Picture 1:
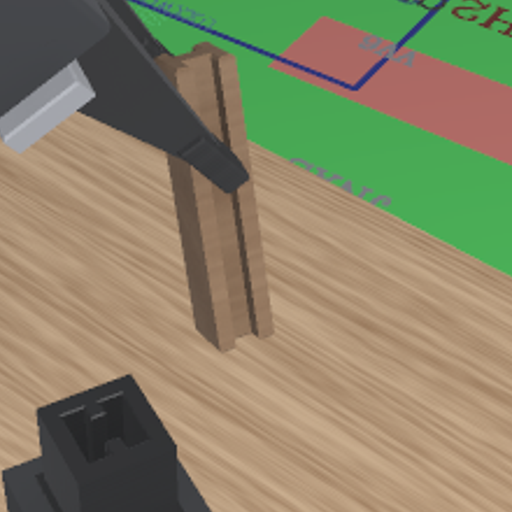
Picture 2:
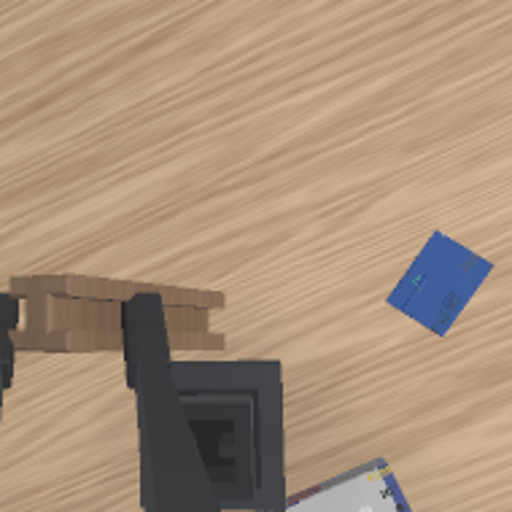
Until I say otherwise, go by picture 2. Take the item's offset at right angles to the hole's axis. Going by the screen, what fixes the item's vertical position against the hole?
Bring it lower
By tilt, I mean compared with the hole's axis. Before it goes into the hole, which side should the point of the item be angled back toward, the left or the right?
It should be angled back toward the left.
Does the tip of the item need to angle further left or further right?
Further left
